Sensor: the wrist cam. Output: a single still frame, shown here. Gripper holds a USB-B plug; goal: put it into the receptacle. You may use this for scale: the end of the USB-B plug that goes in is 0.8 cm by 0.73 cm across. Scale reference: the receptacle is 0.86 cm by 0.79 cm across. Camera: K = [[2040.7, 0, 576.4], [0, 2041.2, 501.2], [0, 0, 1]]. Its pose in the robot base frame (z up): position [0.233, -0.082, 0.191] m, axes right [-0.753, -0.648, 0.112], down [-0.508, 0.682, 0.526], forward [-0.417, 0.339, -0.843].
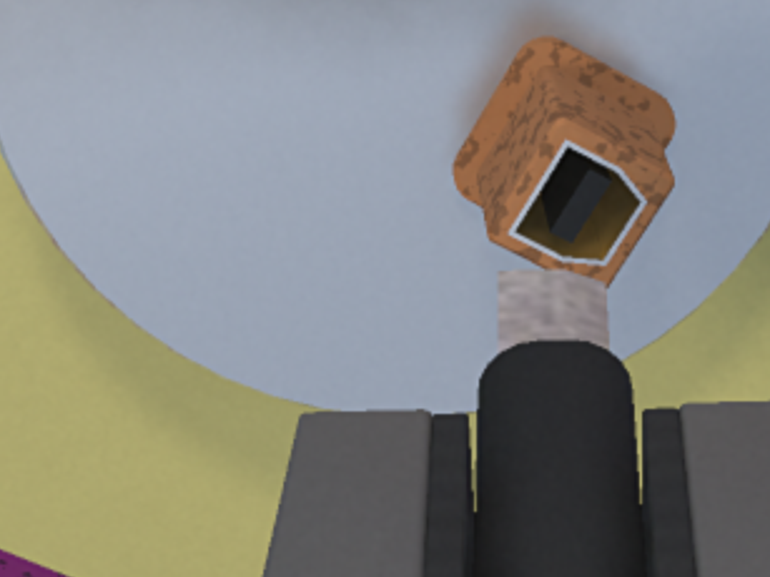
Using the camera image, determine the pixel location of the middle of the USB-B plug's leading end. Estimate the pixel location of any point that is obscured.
[553, 316]
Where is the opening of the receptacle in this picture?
[581, 210]
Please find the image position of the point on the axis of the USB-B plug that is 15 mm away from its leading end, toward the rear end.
[556, 448]
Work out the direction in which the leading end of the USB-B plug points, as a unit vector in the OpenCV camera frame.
[-0.02, -0.63, 0.77]
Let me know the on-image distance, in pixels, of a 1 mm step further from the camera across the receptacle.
11.1
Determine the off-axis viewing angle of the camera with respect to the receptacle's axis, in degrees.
24.7
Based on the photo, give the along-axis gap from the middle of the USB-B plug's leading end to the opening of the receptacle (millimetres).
29.0
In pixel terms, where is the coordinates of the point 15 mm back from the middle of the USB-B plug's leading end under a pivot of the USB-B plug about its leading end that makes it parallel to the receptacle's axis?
[577, 422]
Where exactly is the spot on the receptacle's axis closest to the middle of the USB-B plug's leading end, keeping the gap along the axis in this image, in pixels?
[628, 376]
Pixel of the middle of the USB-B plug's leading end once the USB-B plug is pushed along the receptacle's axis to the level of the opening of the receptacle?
[516, 155]
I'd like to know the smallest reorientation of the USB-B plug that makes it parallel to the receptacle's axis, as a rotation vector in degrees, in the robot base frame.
[9, 1, 0]
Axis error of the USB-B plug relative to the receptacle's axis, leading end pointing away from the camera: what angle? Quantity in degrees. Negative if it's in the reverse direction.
-6.1
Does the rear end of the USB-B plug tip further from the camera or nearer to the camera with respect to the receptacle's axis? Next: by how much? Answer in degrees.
6.1° further
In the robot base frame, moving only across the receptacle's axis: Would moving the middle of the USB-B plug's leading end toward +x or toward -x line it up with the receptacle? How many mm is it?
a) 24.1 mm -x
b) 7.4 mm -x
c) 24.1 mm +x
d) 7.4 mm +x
b
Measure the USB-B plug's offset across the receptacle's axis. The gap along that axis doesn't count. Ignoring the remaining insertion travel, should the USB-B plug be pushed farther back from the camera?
Yes.
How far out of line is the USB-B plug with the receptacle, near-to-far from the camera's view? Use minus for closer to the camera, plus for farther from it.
-6.2 mm
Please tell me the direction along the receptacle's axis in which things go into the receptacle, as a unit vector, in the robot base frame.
[0.00, 0.00, -1.00]
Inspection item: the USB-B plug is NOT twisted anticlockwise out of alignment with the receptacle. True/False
False
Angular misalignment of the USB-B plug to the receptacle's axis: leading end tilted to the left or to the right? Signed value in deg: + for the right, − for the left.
6.6
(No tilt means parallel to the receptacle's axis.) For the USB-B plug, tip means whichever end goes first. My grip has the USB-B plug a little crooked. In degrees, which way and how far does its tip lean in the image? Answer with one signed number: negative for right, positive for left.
-6.6°
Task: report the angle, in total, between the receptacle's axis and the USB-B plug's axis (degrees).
9.0
